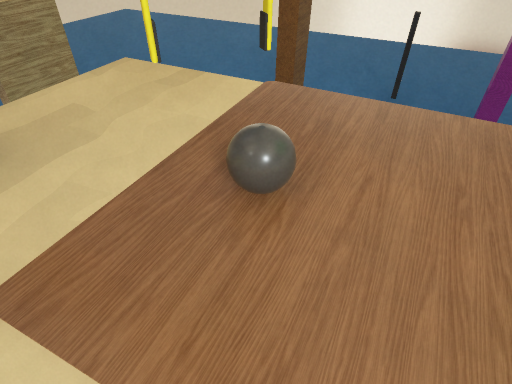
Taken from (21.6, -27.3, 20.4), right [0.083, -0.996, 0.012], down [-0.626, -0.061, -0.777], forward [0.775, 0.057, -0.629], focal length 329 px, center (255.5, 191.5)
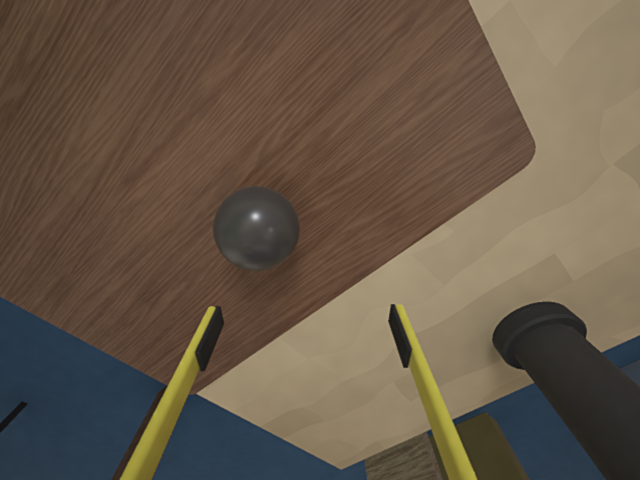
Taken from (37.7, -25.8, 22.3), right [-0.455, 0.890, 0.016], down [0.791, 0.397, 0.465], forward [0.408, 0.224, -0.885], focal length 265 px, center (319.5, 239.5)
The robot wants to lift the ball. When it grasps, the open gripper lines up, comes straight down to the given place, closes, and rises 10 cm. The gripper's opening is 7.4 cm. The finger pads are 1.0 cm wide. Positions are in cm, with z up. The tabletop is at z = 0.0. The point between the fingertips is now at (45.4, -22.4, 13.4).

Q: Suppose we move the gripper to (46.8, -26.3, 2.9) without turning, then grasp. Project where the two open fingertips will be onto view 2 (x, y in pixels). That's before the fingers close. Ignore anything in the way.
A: (210, 214) and (304, 213)

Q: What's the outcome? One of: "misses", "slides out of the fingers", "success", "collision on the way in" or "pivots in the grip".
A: success

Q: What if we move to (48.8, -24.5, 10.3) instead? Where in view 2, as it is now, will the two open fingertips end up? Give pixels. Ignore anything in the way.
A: (186, 305) and (314, 304)

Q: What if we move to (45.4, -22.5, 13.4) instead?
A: (220, 313) and (387, 311)

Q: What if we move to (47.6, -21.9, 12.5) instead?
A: (226, 333) and (370, 331)

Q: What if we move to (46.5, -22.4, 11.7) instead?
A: (226, 305) and (369, 303)

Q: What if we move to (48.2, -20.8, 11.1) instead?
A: (246, 328) and (374, 326)

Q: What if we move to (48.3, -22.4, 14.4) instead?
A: (195, 374) and (358, 372)

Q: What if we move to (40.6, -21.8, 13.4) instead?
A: (278, 233) and (473, 231)
